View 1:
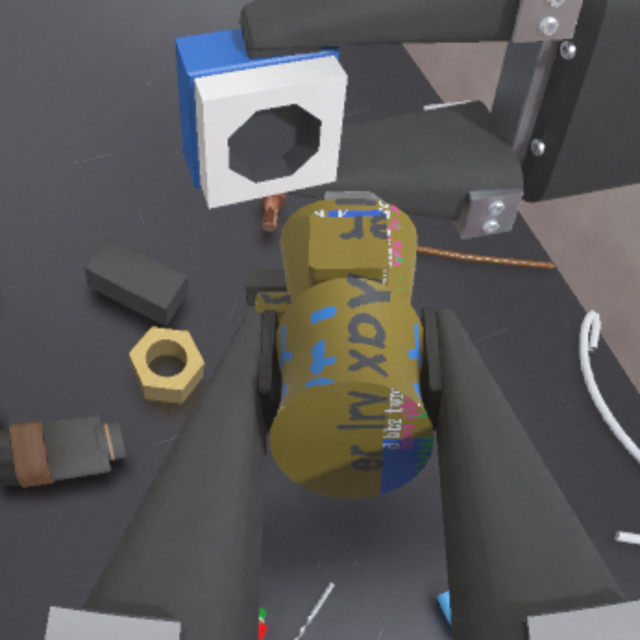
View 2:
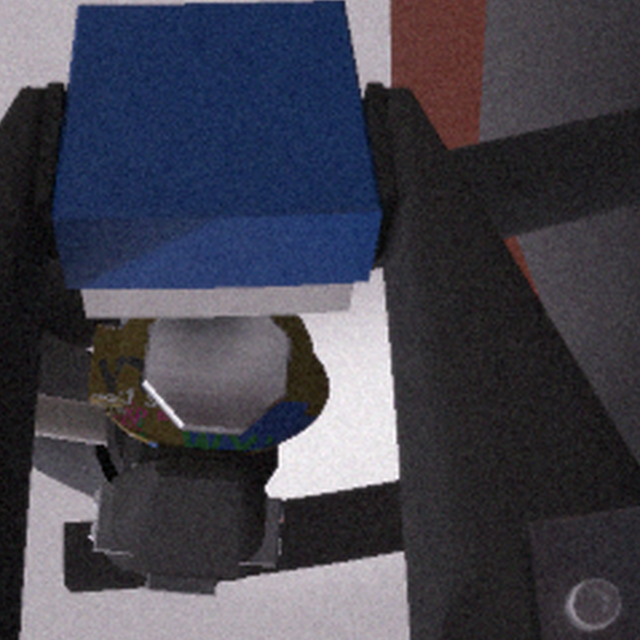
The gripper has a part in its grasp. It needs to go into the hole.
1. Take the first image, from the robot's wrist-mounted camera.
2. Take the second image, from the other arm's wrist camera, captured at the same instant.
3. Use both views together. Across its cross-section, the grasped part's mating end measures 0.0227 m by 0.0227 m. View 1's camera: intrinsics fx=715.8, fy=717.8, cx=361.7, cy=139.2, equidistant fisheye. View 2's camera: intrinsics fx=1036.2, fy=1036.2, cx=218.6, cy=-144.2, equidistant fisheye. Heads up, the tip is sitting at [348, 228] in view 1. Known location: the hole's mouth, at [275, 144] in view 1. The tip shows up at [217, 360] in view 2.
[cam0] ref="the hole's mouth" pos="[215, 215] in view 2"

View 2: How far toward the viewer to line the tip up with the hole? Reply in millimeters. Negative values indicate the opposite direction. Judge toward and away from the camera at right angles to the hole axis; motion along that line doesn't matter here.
-6.9
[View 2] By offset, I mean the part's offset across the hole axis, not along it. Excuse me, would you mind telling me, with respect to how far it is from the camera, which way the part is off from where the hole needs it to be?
Too near the camera
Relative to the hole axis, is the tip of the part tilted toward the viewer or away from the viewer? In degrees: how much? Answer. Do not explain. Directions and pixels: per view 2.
toward, 22 deg
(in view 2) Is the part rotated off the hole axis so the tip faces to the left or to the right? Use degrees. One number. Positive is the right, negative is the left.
3
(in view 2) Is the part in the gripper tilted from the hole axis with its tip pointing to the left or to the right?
right
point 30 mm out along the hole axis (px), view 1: [319, 237]
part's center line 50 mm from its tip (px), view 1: [351, 440]
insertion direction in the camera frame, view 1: [-0.39, -0.64, 0.67]
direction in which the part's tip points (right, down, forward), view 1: [-0.02, -0.63, 0.77]
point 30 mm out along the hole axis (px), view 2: [216, 325]
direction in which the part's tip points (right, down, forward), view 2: [0.04, -0.58, -0.81]
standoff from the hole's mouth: 29.5 mm
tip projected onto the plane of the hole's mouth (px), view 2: [217, 254]
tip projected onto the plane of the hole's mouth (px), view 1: [302, 139]
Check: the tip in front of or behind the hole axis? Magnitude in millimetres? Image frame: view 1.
behind, 2.6 mm
